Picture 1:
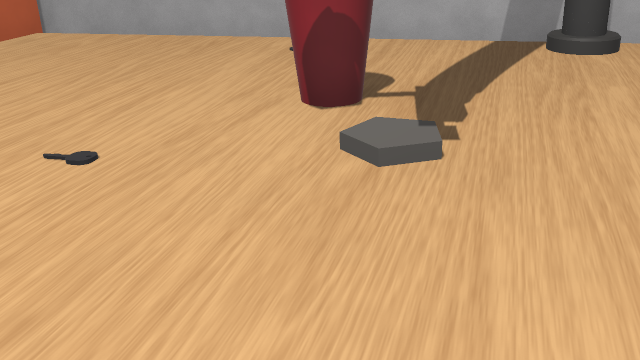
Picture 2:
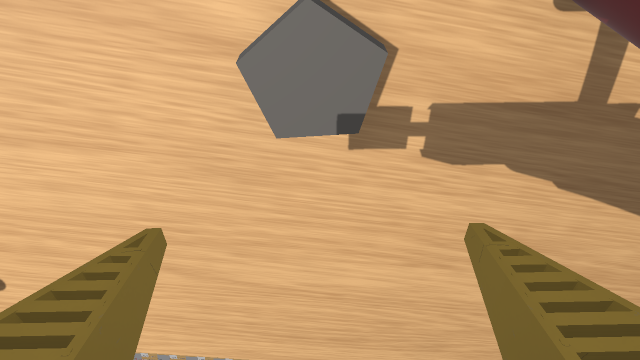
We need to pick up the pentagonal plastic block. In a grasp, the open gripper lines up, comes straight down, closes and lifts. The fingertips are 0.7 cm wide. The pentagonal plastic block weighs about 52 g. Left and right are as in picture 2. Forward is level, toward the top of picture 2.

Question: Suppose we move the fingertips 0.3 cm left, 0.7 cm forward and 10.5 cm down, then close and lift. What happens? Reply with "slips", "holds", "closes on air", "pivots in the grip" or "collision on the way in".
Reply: closes on air

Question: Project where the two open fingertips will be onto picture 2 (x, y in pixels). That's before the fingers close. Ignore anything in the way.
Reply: (219, 80) and (398, 78)
